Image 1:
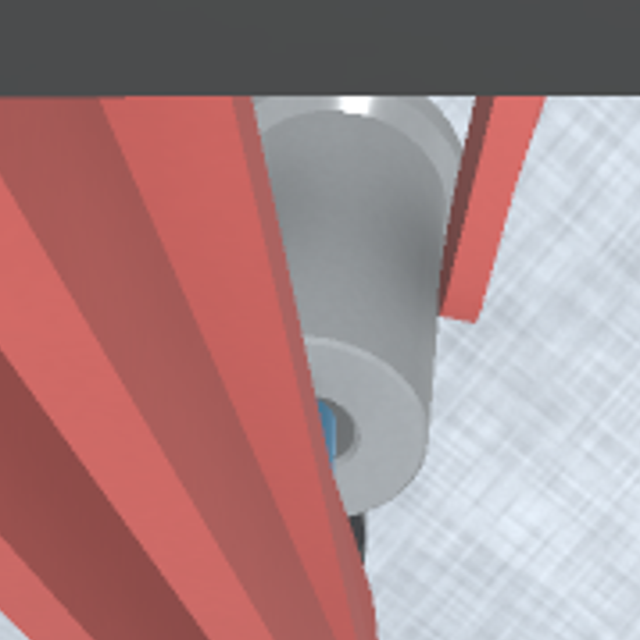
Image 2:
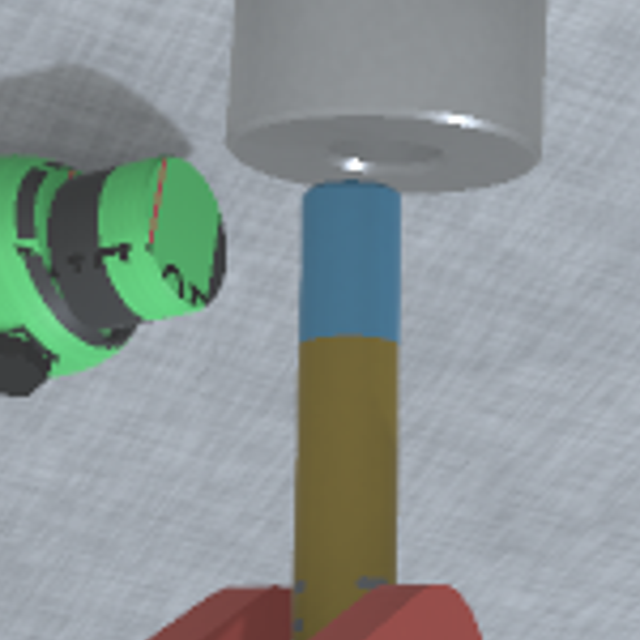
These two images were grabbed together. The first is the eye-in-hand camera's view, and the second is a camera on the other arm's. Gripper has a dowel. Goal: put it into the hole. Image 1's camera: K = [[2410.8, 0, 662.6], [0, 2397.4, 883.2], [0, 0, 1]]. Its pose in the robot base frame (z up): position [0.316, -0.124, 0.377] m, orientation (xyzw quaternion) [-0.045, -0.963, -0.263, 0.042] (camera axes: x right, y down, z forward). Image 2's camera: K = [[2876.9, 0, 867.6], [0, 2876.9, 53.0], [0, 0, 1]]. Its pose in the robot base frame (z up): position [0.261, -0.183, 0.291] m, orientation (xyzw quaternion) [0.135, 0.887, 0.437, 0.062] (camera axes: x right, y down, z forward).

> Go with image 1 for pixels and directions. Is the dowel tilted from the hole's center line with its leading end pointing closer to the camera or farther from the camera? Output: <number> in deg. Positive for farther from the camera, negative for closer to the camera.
1
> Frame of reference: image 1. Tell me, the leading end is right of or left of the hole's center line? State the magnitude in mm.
left, 1.0 mm
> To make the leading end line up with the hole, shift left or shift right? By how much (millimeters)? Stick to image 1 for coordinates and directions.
right, 1.0 mm
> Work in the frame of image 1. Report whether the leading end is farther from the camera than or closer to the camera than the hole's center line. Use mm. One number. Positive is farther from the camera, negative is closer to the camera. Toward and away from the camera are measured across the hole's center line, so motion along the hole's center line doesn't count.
-3.6
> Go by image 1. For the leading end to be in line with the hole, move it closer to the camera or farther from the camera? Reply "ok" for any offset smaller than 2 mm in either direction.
farther
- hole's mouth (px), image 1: (311, 433)
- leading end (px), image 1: (300, 421)
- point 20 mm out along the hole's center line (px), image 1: (288, 608)
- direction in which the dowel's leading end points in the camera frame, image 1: [-0.05, -0.76, 0.64]
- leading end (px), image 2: (351, 191)
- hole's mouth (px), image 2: (384, 156)
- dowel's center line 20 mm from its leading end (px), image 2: (345, 541)
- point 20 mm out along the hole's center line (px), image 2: (366, 497)
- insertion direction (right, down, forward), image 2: [0.00, -0.96, 0.30]
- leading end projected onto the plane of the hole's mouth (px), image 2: (354, 140)
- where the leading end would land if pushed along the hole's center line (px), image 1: (303, 396)
